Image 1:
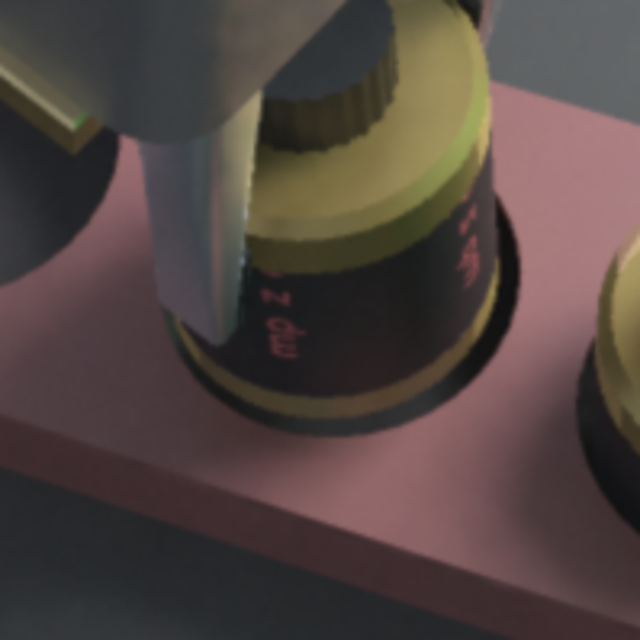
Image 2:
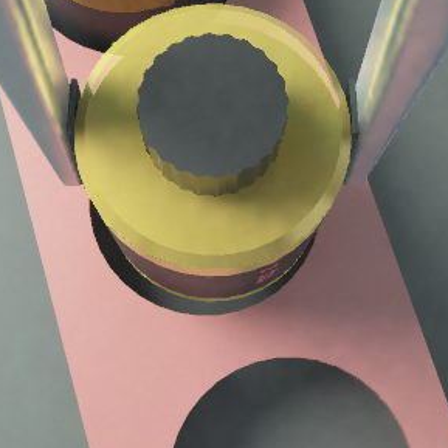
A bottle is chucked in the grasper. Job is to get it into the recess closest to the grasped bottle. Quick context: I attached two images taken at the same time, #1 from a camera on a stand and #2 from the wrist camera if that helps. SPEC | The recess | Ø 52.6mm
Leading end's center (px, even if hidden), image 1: (335, 279)
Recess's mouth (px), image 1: (341, 273)
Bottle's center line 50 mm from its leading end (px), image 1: (309, 81)
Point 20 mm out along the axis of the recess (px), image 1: (333, 203)
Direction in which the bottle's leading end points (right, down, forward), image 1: [-0.01, 0.63, 0.78]
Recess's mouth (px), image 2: (205, 199)
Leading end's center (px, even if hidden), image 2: (213, 197)
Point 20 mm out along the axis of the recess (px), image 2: (206, 174)
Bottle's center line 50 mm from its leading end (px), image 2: (212, 129)
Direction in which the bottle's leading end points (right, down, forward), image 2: [0.00, 0.23, 0.97]
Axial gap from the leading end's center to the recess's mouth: 0.9 mm
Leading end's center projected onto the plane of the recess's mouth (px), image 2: (212, 198)
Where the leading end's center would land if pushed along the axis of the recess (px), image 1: (335, 282)
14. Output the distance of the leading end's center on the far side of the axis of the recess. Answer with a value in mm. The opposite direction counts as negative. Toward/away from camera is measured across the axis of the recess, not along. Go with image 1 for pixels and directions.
-1.4
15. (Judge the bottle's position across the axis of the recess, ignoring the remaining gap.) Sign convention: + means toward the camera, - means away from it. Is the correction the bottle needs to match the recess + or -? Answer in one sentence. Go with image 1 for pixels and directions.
The correction is -.
